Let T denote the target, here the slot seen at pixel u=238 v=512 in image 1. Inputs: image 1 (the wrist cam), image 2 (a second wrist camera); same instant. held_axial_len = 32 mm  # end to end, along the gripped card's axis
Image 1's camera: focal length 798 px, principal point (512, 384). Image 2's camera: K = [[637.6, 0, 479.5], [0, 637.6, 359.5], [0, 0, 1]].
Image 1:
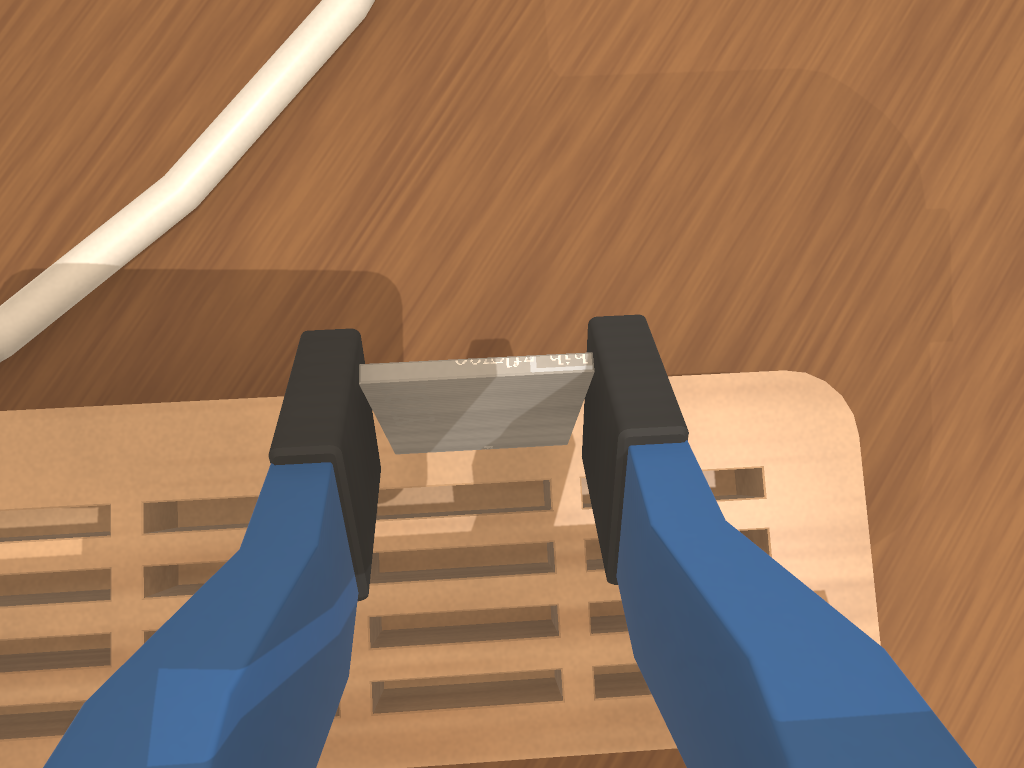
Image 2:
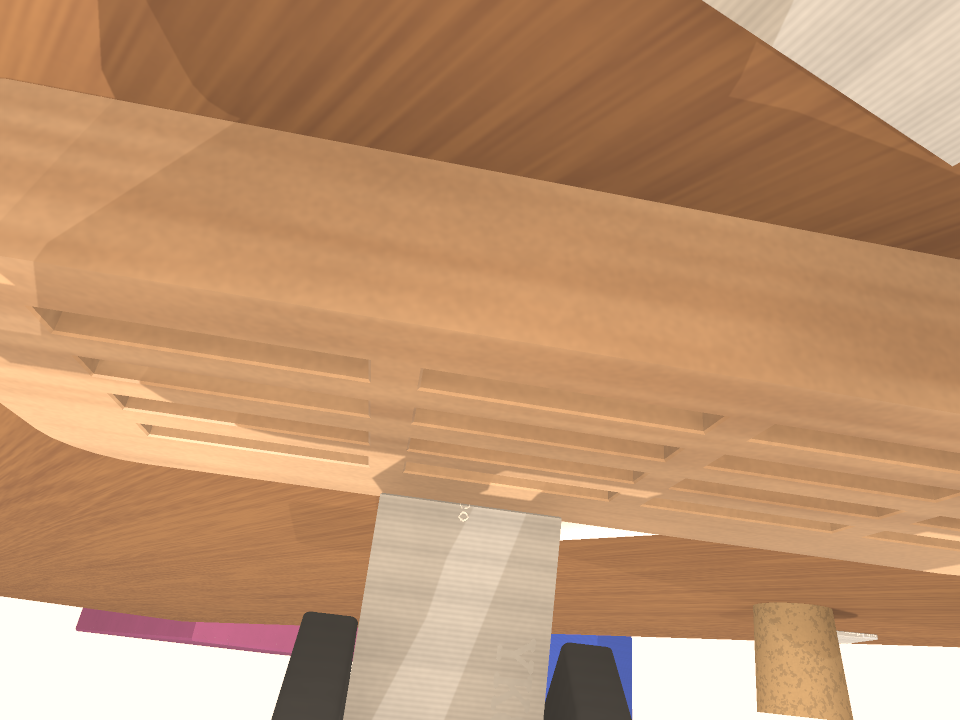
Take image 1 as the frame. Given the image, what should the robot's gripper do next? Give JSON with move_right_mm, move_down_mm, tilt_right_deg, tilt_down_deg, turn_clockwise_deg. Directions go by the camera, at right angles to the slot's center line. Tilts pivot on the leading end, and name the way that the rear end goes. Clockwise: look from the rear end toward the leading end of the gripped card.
{"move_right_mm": -33.8, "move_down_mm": 9.7, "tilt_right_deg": 1, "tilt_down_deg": 12, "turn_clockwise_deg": 0}
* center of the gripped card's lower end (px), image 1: (481, 442)
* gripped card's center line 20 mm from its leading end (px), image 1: (478, 401)
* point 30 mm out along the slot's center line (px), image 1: (148, 527)
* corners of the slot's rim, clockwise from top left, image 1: (142, 503), (332, 492), (333, 522), (142, 533)
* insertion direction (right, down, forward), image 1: [-0.04, 0.11, 0.99]
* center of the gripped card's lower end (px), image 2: (471, 505)
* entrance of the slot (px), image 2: (746, 516)
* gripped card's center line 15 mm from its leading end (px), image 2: (455, 626)
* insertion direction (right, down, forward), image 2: [0.10, -0.89, 0.45]
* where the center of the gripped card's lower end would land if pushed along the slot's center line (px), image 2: (472, 494)
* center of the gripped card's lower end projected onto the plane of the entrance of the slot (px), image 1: (481, 443)

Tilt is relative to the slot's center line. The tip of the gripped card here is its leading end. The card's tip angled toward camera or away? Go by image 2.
toward

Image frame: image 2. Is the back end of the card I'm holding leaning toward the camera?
No.

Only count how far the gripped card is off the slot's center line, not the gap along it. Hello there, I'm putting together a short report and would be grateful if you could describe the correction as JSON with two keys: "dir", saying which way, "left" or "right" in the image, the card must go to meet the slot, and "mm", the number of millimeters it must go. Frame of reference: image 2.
{"dir": "right", "mm": 34.9}

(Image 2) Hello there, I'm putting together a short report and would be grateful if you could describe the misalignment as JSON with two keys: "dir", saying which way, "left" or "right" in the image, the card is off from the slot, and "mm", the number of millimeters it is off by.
{"dir": "left", "mm": 34.9}
